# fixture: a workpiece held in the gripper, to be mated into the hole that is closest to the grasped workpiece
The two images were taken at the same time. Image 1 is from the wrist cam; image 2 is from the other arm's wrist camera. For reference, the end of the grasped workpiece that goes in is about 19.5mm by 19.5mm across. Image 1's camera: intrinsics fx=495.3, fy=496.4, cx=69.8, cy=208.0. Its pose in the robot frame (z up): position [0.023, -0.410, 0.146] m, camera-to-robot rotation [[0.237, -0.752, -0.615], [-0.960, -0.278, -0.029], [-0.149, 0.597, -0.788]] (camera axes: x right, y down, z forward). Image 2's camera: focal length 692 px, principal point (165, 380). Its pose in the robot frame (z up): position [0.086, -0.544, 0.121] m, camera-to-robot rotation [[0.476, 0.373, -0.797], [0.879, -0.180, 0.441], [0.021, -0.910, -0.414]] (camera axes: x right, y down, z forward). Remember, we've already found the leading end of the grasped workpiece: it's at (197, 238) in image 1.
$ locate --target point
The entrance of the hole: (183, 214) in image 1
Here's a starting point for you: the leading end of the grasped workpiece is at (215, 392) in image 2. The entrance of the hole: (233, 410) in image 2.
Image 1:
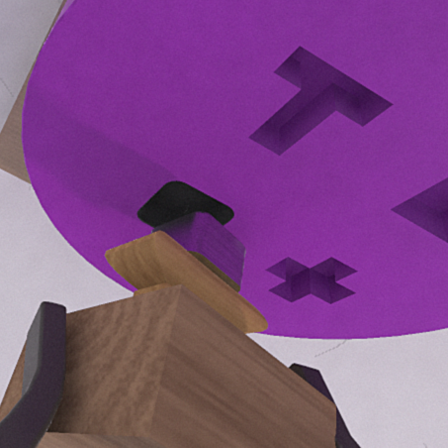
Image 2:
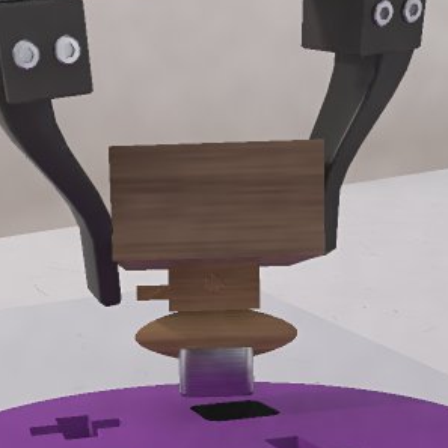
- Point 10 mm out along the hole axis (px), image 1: (179, 243)
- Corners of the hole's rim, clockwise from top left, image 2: (187, 406), (254, 399), (283, 414), (210, 422)
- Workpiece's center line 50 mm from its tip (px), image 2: (211, 205)
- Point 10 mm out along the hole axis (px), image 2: (232, 374)
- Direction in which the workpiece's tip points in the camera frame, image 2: [0.03, 0.99, 0.11]
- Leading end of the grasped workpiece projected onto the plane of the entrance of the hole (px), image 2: (216, 412)
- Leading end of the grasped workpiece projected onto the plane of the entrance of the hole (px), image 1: (199, 222)

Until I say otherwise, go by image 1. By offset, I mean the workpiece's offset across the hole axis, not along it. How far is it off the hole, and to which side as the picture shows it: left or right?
4.5 mm to the right

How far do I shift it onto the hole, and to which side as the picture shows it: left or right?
4.5 mm to the left

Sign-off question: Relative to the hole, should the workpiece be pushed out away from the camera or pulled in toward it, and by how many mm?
In toward the camera, 2.5 mm

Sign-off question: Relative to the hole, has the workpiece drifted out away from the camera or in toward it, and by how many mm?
Out away from the camera, 2.5 mm

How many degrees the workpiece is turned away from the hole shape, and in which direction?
15° clockwise

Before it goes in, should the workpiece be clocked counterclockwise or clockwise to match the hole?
counterclockwise

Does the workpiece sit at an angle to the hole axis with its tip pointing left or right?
Right

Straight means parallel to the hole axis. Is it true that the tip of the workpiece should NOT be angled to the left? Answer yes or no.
no

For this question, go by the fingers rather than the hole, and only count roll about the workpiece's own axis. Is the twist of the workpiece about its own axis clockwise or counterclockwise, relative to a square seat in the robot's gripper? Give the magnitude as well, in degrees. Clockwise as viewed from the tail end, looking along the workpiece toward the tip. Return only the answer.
Clockwise, 20°

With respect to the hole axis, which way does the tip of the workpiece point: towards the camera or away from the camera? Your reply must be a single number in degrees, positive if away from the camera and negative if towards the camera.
-2
